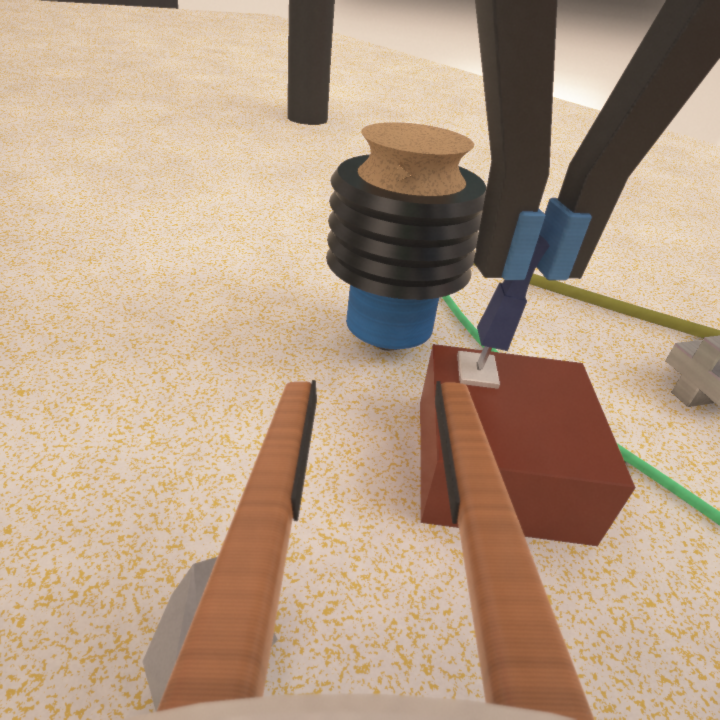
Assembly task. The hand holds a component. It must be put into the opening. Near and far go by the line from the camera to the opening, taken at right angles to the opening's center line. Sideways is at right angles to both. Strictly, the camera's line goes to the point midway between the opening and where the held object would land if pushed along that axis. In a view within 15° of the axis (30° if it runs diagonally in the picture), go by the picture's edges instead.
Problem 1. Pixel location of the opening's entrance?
(478, 366)
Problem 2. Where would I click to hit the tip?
(479, 365)
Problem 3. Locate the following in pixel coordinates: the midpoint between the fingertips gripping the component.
(527, 270)
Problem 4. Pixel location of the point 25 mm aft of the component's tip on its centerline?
(509, 300)
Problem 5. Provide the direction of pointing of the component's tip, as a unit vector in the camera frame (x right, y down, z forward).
[-0.22, 0.79, 0.57]
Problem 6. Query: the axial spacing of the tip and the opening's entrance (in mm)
1.3 mm
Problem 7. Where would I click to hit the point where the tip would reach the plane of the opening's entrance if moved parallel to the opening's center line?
(479, 368)
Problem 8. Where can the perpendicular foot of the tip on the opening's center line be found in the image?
(479, 363)
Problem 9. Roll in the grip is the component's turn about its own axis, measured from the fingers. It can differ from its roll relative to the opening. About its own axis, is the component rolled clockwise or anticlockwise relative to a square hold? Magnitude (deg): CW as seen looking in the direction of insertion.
Hard to tell from this view: somewhere between 36.0° clockwise and 5.0° clockwise. I'd look again from closer, or from another side.
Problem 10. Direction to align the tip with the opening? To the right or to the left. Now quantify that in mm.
left, 0.4 mm
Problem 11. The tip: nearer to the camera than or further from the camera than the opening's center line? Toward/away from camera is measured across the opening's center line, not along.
nearer
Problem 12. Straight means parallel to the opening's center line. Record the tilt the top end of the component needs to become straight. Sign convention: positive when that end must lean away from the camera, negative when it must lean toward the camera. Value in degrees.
-4.0°
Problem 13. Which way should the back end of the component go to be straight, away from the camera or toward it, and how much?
Toward the camera, 4.0 degrees.
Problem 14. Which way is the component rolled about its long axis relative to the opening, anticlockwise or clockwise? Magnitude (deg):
Hard to tell from this view: somewhere between 13.0° clockwise and 18.0° anticlockwise. I'd look again from closer, or from another side.
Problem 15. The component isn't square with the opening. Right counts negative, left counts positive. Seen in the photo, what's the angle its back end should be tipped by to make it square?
6.3°
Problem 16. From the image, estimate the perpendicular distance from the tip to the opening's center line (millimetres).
1.3 mm
